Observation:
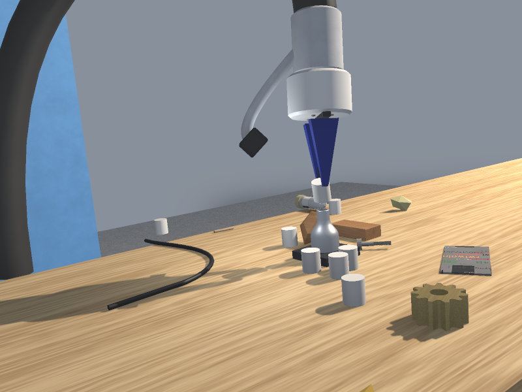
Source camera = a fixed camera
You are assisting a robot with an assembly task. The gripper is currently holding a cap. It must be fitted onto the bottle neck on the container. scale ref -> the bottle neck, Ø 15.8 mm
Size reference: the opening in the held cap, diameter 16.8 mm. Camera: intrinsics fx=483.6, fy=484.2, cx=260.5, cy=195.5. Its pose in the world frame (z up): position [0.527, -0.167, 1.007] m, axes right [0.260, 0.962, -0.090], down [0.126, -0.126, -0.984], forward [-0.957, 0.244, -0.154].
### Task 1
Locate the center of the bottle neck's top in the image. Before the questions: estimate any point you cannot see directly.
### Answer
(322, 209)
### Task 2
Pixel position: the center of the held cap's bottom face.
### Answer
(322, 199)
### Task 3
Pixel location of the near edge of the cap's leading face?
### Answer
(323, 203)
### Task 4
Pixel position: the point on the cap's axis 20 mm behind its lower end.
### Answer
(320, 184)
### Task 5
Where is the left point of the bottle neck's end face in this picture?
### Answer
(316, 210)
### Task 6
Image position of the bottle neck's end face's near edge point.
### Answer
(322, 210)
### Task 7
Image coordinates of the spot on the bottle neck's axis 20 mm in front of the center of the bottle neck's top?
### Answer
(321, 193)
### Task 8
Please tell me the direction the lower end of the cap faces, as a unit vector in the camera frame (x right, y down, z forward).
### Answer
[0.18, 0.89, 0.41]
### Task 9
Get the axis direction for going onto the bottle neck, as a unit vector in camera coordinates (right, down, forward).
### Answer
[0.09, 0.98, 0.15]
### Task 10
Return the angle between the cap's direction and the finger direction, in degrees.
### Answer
25°
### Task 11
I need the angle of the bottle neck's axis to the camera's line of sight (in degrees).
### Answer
79°
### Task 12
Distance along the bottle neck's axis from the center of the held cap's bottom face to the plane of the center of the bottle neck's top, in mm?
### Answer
13 mm
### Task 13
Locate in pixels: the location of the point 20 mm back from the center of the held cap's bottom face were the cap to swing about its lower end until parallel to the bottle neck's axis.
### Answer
(321, 183)
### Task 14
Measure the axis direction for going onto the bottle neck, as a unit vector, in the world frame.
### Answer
[0.00, 0.00, -1.00]
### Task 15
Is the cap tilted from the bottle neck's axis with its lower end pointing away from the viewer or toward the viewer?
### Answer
Away
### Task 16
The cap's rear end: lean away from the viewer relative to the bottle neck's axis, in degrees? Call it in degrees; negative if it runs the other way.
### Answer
-16
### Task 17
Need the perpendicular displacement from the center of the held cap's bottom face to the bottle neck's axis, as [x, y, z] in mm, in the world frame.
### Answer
[-0.6, -0.5, 0.0]
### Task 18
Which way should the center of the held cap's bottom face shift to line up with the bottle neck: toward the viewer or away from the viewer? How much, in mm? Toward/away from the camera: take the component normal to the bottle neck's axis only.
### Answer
Can't tell exactly from this view: probably between 12 mm toward and 15 mm away. A closer look or another angle would help.
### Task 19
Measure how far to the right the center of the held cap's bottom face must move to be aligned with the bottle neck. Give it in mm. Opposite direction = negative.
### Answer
-1
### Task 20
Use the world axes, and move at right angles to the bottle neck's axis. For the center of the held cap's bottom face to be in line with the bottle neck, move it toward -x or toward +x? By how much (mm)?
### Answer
Can't tell exactly from this view: somewhere between 12 mm -x and 1 mm +x. A closer look or another angle would help.
